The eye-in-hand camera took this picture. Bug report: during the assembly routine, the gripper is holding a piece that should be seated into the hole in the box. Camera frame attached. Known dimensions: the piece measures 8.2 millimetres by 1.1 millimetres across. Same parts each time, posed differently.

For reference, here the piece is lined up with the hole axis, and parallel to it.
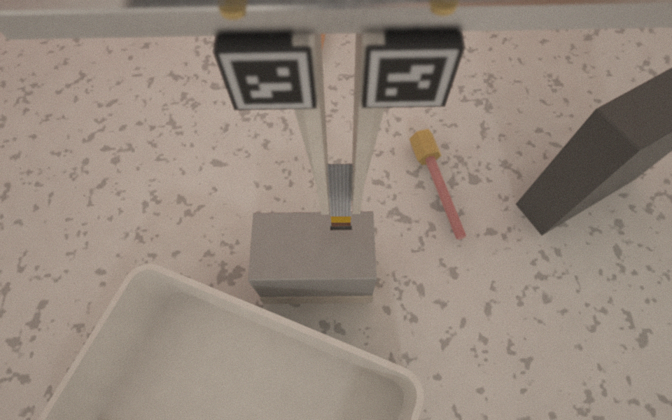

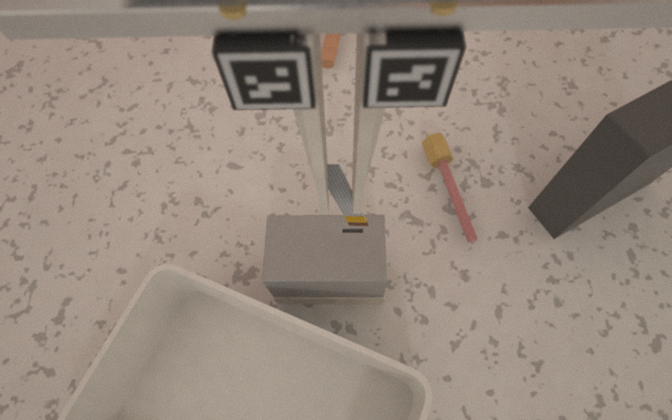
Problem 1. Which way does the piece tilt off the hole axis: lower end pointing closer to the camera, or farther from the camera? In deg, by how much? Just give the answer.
1 degree closer
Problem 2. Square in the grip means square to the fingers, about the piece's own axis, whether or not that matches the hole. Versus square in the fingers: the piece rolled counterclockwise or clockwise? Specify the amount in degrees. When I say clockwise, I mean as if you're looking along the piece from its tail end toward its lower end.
8 degrees clockwise
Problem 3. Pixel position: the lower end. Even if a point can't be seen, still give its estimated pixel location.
(358, 224)
